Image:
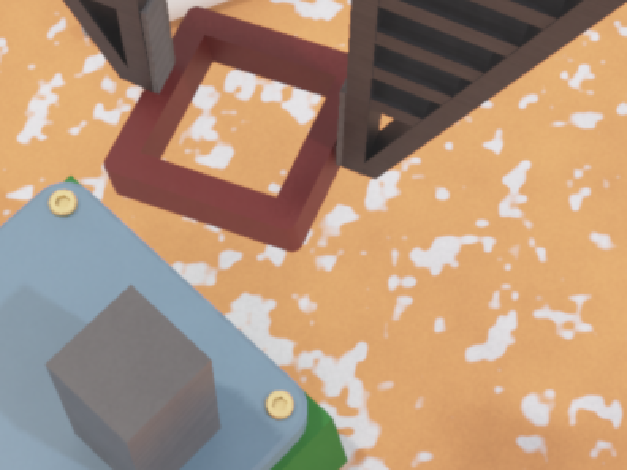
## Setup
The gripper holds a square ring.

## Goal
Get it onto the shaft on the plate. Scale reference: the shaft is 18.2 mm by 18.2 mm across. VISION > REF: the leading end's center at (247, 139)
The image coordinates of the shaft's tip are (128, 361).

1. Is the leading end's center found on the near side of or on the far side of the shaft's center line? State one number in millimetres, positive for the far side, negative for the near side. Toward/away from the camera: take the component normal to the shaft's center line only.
7.4

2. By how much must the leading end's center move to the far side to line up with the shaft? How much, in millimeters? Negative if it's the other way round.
-7.4

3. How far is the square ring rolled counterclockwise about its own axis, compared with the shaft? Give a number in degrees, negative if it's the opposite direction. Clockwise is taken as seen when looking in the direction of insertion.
21

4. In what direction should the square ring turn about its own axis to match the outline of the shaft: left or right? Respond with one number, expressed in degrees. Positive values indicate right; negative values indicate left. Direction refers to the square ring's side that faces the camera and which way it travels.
-21

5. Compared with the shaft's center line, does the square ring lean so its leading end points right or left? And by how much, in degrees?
6° right

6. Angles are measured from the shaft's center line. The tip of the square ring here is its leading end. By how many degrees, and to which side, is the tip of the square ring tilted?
6° to the right

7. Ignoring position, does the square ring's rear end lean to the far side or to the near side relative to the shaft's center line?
far side

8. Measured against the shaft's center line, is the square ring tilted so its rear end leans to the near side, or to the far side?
far side

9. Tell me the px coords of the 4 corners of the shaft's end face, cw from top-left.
(44, 364), (130, 284), (211, 359), (126, 442)

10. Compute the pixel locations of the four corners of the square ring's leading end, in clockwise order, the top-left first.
(199, 31), (379, 87), (298, 256), (110, 193)

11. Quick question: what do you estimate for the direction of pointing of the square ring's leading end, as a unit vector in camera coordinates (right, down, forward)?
[0.01, 0.52, 0.86]

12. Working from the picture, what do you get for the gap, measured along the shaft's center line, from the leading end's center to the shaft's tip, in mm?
63.3

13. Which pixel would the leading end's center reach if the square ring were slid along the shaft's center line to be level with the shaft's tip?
(255, 293)

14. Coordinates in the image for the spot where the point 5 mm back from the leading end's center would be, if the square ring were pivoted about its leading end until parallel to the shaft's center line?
(246, 124)

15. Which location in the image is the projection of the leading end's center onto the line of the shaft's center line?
(88, 219)
